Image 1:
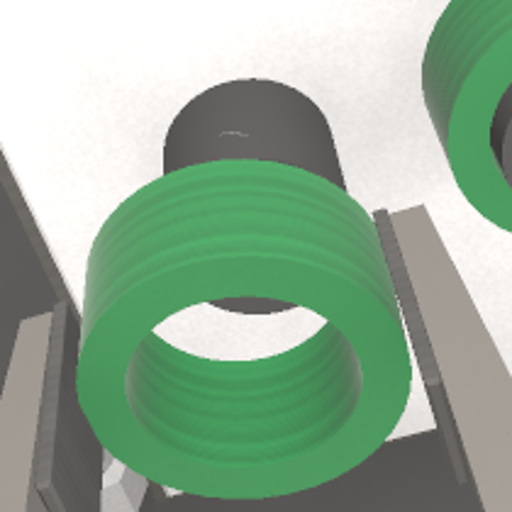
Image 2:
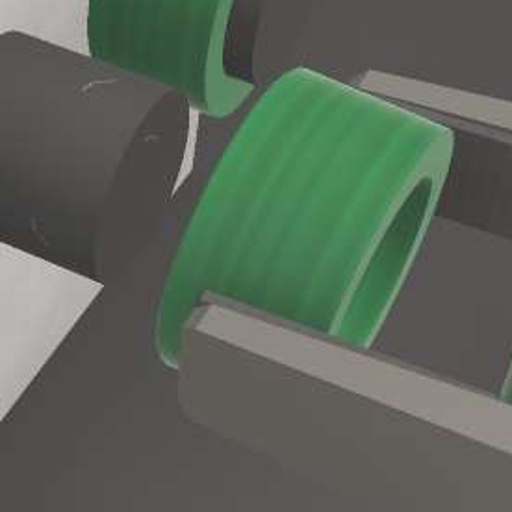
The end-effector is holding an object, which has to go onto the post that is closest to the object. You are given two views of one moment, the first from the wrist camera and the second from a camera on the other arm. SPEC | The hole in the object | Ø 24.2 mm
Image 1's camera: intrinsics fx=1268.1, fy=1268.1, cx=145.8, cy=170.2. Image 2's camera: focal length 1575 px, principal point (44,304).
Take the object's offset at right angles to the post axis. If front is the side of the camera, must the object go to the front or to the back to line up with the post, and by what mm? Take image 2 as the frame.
To the back, 4.7 mm.
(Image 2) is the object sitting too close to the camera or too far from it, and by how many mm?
too close to the camera, 4.7 mm
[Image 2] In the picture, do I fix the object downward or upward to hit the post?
Fix it downward in the picture.
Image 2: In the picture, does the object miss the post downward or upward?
It misses upward in the picture.
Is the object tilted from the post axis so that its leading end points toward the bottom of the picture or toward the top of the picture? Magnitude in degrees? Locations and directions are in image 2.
Up, 3°
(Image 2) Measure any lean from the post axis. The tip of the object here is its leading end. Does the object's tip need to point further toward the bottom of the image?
Yes
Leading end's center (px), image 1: (236,282)
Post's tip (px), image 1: (261,240)
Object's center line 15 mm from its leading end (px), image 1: (242,376)
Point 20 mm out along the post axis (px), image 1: (277,345)
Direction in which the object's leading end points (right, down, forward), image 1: [0.02, -0.57, 0.82]
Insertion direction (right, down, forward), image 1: [-0.01, -0.53, 0.85]
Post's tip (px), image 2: (143,188)
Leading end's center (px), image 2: (235,217)
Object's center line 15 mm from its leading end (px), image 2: (365,277)
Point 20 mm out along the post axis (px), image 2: (310,253)
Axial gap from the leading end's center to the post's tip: 12.1 mm
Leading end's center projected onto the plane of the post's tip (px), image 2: (133,178)
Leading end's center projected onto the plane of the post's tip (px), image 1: (229,222)
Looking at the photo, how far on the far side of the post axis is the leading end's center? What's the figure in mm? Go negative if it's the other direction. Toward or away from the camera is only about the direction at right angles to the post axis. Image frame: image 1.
-3.2
